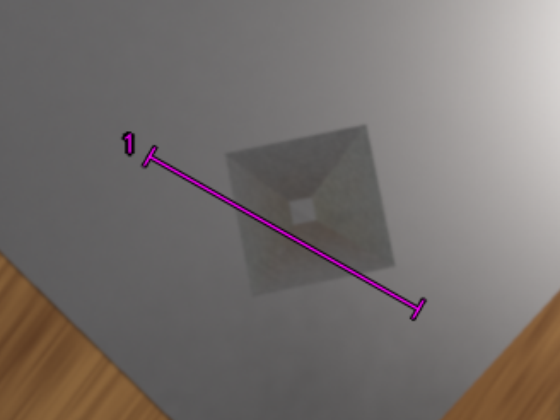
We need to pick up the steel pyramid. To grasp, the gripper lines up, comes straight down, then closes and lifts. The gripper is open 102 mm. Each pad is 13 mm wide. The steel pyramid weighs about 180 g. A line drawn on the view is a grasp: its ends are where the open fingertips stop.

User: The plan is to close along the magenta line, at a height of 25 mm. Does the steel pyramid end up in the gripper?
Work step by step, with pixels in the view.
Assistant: Open fingertips: [149, 156] and [418, 309]
Way in: clear.
Between the pads: nothing. They close 2 mm short of it.
Answer: No.
